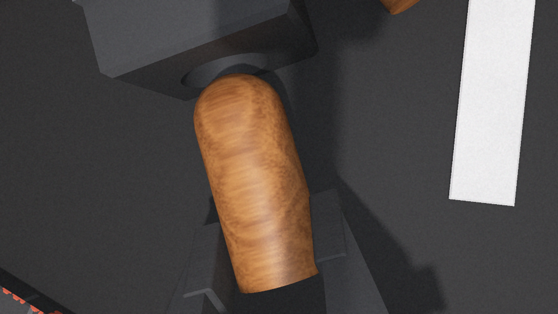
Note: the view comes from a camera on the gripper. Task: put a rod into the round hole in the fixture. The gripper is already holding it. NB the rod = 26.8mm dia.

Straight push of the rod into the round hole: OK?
Yes. It's lined up and straight, so push it straight in.
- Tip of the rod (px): [227, 76]
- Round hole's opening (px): [225, 71]
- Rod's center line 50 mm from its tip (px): [275, 242]
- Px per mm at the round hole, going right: 3.4
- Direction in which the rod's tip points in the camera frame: [-0.28, -0.96, 0.08]
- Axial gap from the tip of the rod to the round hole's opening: 0.0016 m
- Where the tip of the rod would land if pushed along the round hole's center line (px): [226, 71]
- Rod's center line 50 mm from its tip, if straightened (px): [275, 242]
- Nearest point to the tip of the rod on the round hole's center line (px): [227, 76]
